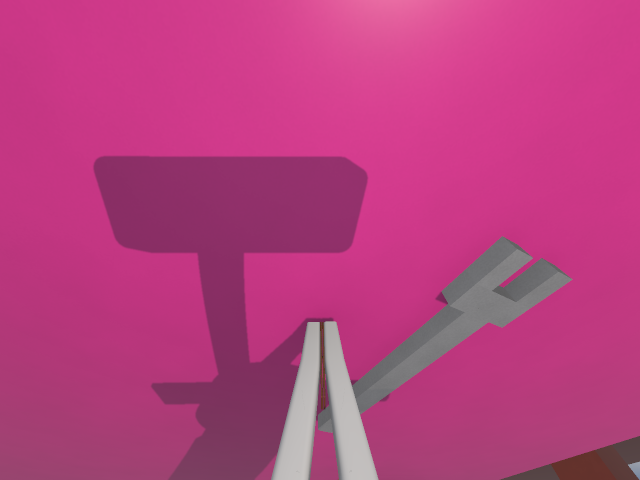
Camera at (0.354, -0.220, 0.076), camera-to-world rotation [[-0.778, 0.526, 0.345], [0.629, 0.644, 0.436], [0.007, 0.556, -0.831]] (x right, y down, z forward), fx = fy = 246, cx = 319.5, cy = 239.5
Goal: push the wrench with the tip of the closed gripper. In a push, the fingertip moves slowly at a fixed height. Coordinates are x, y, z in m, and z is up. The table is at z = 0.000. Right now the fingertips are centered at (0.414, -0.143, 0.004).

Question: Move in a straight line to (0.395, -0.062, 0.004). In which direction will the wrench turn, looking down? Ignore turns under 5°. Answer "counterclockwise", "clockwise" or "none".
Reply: counterclockwise

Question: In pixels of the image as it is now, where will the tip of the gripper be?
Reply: (435, 383)

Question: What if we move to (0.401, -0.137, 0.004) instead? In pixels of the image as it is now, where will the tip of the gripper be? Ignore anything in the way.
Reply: (353, 323)
